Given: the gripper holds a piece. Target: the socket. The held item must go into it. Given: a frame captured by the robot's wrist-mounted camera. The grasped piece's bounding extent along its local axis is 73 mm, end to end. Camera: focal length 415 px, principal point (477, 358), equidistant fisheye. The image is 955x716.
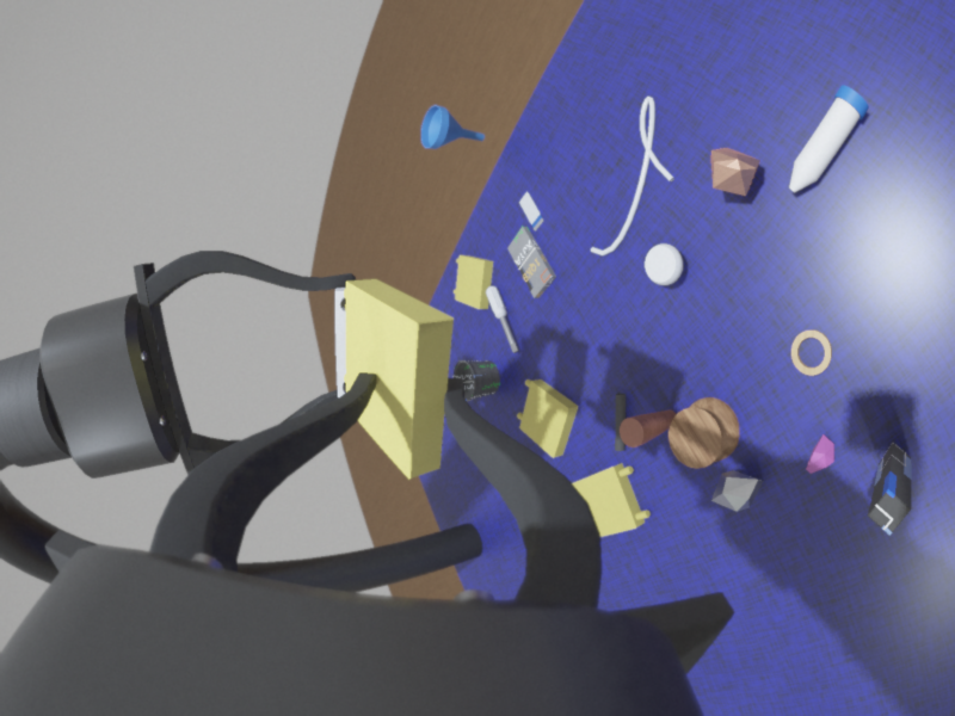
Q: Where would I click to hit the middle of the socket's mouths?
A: (348, 346)
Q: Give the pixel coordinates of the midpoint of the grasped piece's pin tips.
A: (349, 336)
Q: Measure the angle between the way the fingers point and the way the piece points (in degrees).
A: 36
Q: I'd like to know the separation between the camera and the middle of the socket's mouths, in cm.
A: 21.4 cm
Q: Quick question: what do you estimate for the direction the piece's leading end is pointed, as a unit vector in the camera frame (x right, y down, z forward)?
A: [-0.62, -0.36, 0.70]
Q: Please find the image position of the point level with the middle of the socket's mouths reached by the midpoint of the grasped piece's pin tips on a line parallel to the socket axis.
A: (348, 332)
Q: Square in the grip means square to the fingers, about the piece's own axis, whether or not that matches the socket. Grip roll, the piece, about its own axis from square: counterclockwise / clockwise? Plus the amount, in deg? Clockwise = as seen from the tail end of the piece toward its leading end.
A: 2° clockwise
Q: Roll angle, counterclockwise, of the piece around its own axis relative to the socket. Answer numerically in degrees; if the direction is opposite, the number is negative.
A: 1
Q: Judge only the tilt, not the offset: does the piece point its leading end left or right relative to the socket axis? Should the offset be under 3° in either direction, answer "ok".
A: Left
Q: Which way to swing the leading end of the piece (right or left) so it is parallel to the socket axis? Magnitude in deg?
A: 19° right
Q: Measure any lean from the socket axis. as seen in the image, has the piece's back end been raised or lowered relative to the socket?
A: it's been lowered.
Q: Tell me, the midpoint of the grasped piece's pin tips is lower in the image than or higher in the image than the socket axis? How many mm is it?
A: 7.3 mm higher
